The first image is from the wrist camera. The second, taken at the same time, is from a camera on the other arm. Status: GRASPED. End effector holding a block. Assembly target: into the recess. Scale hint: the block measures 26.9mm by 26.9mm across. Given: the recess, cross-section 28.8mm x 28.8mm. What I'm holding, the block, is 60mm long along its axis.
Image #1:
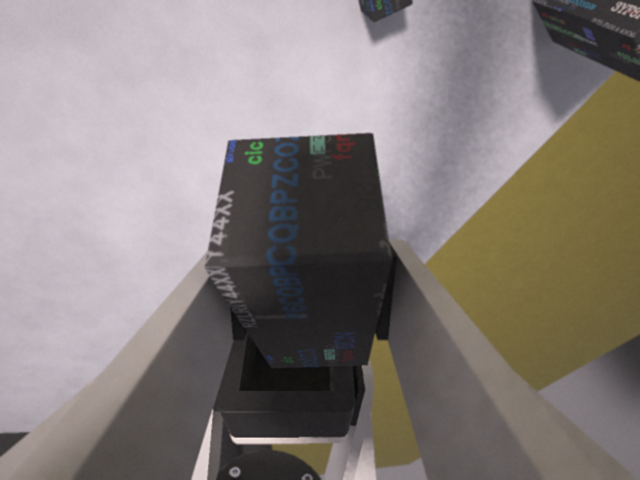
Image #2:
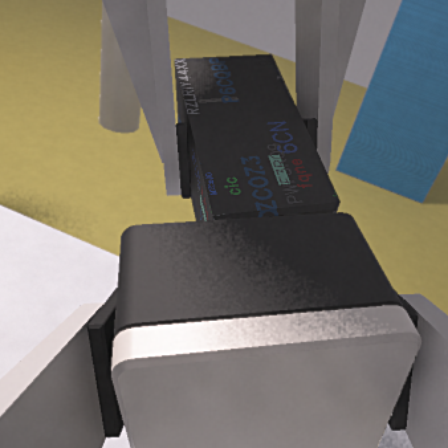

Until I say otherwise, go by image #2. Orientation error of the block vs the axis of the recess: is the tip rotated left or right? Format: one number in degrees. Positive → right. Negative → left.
1
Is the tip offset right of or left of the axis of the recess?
right
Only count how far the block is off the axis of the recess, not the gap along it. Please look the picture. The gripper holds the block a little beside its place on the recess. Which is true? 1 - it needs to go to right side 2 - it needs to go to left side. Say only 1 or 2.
2
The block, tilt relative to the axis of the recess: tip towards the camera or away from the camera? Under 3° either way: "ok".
away
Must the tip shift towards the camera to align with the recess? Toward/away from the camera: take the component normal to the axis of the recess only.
yes
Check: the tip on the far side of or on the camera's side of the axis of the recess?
far side
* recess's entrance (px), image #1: (289, 347)
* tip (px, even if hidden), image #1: (318, 321)
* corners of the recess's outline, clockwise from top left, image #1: (251, 310), (331, 310), (334, 390), (239, 391)
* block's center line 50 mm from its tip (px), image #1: (304, 225)
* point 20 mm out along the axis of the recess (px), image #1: (286, 313)
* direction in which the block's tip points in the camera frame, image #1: [0.05, 0.55, 0.84]
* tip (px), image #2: (272, 254)
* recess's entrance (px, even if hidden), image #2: (239, 303)
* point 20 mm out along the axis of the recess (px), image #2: (227, 243)
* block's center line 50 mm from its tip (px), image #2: (228, 120)
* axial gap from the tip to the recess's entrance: 15 mm
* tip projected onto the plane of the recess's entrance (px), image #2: (286, 300)
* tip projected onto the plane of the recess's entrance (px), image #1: (318, 346)
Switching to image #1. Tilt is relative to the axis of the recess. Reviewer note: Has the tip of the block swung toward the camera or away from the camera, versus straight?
The tip has swung 12° away from the camera.
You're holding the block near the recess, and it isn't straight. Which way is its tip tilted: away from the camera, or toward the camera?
away
